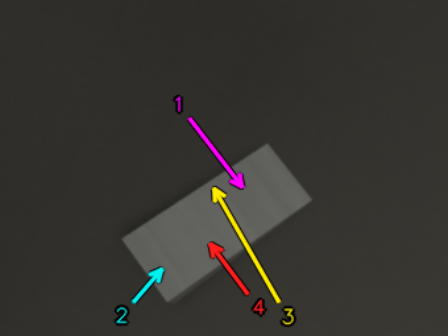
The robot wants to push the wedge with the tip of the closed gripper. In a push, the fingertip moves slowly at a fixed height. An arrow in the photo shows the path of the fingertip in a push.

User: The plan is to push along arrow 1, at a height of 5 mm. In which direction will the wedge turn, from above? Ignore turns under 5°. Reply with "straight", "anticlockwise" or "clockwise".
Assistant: clockwise
